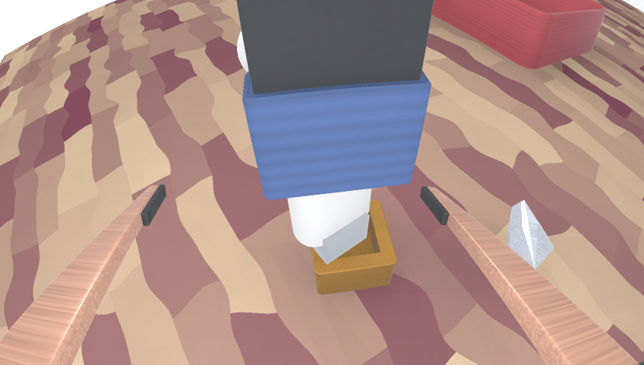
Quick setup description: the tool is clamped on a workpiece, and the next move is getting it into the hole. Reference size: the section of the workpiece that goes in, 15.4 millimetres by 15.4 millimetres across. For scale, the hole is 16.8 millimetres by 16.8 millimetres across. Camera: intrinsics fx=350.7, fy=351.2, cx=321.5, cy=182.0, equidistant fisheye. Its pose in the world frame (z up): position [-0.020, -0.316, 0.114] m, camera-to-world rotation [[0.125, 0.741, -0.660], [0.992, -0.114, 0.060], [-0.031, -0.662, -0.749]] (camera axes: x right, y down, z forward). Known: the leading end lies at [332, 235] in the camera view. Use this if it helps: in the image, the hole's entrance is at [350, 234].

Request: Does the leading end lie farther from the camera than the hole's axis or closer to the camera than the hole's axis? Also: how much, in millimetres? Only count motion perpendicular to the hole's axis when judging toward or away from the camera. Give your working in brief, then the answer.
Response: Leading end at [332, 235], hole at [350, 234]
Gap along the axis ≈ 4.4 mm
Pushed straight in, it lands at [332, 242]
Its miss has a component of 8.9 px closer to the camera
Scale that way ≈ 2.57 px/mm
Offset = 8.9 / 2.57 = 3.5 mm
Answer: closer, 3.5 mm
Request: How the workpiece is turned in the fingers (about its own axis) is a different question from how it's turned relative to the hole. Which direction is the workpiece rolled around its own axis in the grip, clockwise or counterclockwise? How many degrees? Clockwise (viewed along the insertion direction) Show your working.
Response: Across its leading end, its midline runs from [313, 247] to [350, 223]
Square in the fingers, that would run from [309, 238] to [354, 232]
So it's rolled about 29° counterclockwise
Answer: counterclockwise, 29°
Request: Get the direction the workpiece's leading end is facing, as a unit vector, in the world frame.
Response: [0.00, 0.00, -1.00]
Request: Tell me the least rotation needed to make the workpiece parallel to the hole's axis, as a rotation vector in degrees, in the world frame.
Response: [0, 0, 0]
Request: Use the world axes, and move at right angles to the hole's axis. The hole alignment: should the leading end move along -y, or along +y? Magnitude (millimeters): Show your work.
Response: Move right ≈ 5.9 mm, along [0.18, 0.98, 0.00]
Move farther from the camera ≈ 3.5 mm, along [-0.98, 0.18, 0.00]
y: 5.9 × 0.98 + 3.5 × 0.18 = 6.4 mm
Answer: +y, 6.4 mm
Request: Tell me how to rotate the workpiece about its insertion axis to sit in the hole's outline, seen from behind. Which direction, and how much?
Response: Clockwise, 29 degrees
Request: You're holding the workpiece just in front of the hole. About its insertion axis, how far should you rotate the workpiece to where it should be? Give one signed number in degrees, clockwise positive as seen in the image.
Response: +29°
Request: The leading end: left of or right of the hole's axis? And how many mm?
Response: left, 5.9 mm
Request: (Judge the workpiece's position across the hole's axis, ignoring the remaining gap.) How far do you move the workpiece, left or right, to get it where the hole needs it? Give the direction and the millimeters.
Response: 5.9 mm right
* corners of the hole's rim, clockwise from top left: [321, 216], [369, 210], [380, 252], [328, 259]
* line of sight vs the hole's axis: 33°
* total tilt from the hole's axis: 0°
